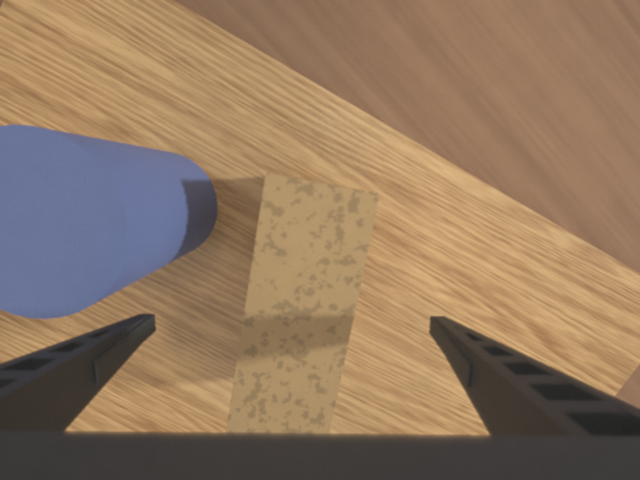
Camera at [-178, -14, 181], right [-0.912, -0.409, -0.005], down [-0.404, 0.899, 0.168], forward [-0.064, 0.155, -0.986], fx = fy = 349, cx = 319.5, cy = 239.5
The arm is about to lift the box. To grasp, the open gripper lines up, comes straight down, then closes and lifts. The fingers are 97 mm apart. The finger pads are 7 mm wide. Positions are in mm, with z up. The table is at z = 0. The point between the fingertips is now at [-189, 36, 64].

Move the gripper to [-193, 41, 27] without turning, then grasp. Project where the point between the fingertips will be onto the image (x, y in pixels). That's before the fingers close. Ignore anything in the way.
[303, 304]

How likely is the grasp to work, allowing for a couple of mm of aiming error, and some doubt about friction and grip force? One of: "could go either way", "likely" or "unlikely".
likely
